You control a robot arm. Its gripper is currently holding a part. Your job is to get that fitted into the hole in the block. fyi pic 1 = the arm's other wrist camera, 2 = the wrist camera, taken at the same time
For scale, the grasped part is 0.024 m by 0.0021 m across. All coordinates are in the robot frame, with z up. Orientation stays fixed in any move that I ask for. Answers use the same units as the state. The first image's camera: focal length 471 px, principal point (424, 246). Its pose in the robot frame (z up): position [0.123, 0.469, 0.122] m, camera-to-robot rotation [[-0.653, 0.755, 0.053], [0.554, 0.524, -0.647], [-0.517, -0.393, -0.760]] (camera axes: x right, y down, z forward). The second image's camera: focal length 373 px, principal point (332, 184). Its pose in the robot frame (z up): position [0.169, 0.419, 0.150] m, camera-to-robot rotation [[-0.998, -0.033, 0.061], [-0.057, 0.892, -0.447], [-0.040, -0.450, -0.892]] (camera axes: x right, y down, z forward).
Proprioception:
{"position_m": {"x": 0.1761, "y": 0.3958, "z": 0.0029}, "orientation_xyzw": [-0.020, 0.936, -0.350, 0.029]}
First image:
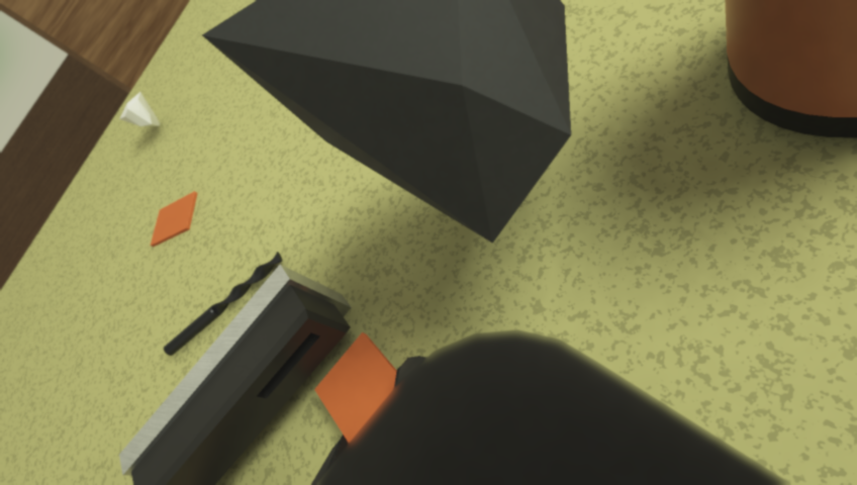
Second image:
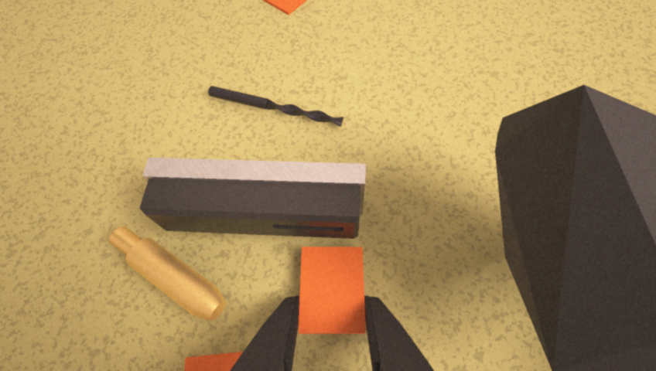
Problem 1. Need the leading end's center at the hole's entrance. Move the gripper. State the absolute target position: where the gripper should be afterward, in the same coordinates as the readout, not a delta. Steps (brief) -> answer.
Now at {"x": 0.1761, "y": 0.3958, "z": 0.0029}
Move by {"x": 0.0085, "y": -0.0028, "z": 0.0140}
x: 0.1761 + 0.0085 = 0.1846
y: 0.3958 - 0.0028 = 0.3930
z: 0.0029 + 0.0140 = 0.0169
Answer: {"x": 0.1846, "y": 0.3930, "z": 0.0169}
